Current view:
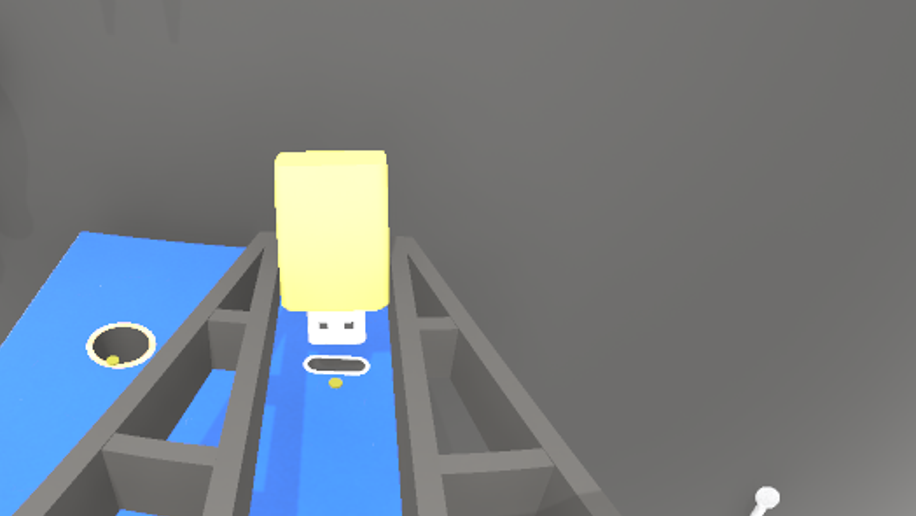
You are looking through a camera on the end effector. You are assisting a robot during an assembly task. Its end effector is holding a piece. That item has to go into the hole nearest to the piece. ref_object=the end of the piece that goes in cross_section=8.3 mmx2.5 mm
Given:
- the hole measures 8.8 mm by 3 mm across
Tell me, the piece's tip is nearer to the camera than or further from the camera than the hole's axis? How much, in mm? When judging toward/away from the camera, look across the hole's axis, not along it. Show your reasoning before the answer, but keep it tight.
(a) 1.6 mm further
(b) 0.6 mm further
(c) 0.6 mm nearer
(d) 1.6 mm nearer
Tip at (337, 341), hole at (336, 365)
Gap along the axis ≈ 6.4 mm
Pushed straight in, it lands at (335, 372)
Its miss has a component of 7.0 px nearer to the camera
Scale that way ≈ 4.37 px/mm
Offset = 7.0 / 4.37 = 1.6 mm
Answer: d
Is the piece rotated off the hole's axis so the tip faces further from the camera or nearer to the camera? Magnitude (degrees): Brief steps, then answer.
If it were straight, the piece would be seen about 49° from end-on
It's seen about 60° from end-on
Its back end leans 60 - 49 = 11° further from the camera, so its tip points nearer to the camera
Answer: 11° nearer
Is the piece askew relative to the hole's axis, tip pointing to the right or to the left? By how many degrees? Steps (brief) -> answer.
Tip at (337, 341)
20 mm back along its center line: (332, 214)
If it were straight, that would be at (341, 226)
The difference has a component of 9.8 px to the left
At about 7.52 px/mm, that's 9.8 / 7.52 = 1.3 mm
Its back end leans asin(1.3 / 20) = 4° that way, so its tip points to the right
Answer: 4° right
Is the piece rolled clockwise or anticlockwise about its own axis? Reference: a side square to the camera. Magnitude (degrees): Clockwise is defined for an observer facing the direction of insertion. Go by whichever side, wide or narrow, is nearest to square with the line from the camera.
2° clockwise
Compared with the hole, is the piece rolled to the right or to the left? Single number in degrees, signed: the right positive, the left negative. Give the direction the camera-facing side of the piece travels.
1
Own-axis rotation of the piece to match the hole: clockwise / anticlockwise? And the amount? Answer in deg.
1° clockwise
